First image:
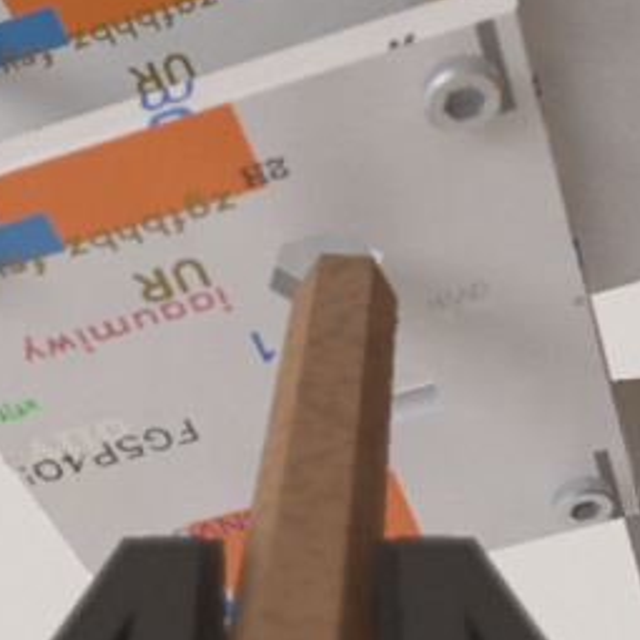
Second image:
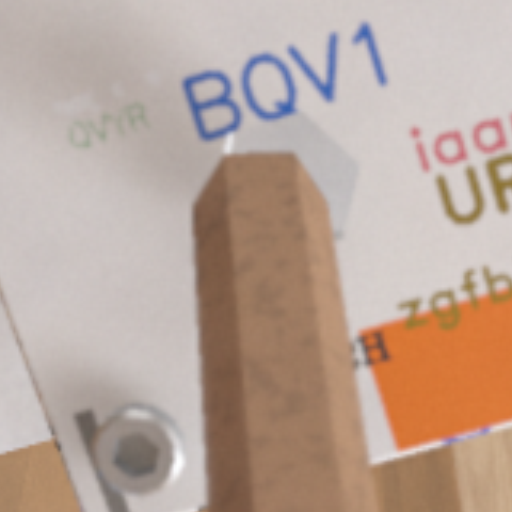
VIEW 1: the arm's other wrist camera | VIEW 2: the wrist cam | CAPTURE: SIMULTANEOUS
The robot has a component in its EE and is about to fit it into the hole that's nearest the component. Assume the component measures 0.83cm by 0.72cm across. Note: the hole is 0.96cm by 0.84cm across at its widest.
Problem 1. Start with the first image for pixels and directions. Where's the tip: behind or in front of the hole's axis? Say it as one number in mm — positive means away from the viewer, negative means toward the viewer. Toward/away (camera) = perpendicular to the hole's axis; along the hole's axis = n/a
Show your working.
The first image: tip at (345, 296), hole at (325, 271)
The second image: tip at (259, 204), hole at (286, 186)
Let g be the gap along the axis, d the offset away from the first image's camera, and s the offset to the right in the first image
s ≈ 1.3 mm
In the first image it looks 2.1 mm out along the axis: 0.68 g + 0.73 d - 0.01 s = 2.1
In the second image it looks 1.7 mm out along the axis: 0.22 g - 0.81 d + 0.55 s = 1.7
Solving: g = 3.4 mm, d = -0.3 mm
=> -0.3

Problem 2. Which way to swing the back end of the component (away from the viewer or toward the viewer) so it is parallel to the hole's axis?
away

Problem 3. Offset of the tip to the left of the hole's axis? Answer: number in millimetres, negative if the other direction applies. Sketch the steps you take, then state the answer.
Tip at (345, 296), hole at (325, 271)
Gap along the axis ≈ 3.4 mm
Pushed straight in, it lands at (341, 266)
Its miss has a component of 16.2 px to the right
Scale that way ≈ 12.38 px/mm
Offset = 16.2 / 12.38 = 1.3 mm
=> -1.3

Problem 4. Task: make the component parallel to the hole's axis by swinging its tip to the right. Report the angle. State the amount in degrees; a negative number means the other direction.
-7

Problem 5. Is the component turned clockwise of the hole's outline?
Yes.

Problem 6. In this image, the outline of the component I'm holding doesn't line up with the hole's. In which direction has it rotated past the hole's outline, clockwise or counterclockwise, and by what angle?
Clockwise, 18°.
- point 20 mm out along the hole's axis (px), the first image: (351, 459)
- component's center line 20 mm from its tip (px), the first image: (329, 419)
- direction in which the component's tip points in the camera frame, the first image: [0.08, -0.49, 0.87]
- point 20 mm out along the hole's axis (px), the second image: (247, 261)
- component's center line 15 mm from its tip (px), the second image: (274, 345)
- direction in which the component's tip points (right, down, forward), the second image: [-0.08, -0.61, 0.79]
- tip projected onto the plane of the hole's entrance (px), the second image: (266, 193)
